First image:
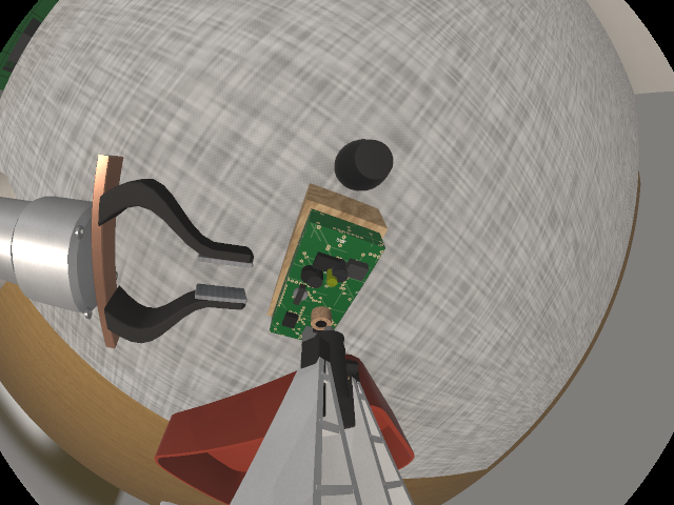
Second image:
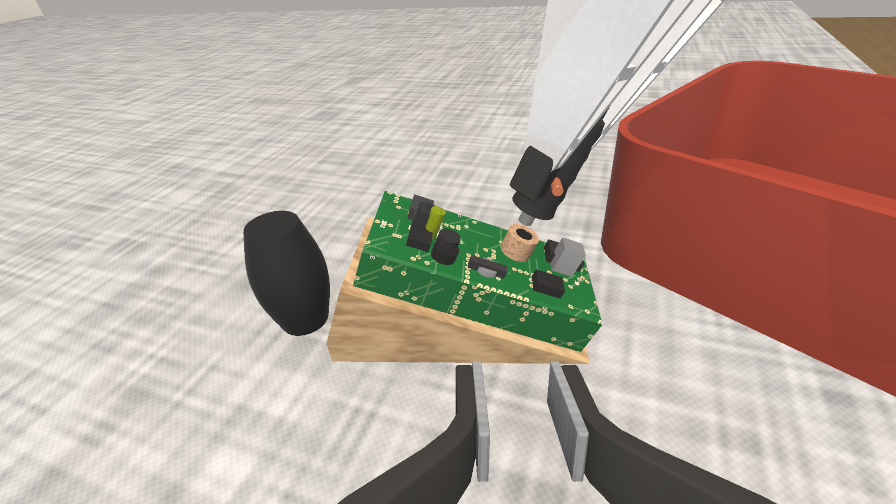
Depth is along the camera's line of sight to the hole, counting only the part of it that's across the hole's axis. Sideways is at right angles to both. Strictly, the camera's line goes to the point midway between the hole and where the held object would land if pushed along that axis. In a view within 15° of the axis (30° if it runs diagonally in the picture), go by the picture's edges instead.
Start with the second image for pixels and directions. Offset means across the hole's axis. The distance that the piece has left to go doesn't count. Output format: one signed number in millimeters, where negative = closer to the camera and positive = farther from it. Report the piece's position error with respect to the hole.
3
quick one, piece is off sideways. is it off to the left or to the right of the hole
to the left
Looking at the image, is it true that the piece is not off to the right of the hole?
Yes
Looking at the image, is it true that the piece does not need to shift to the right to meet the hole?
No
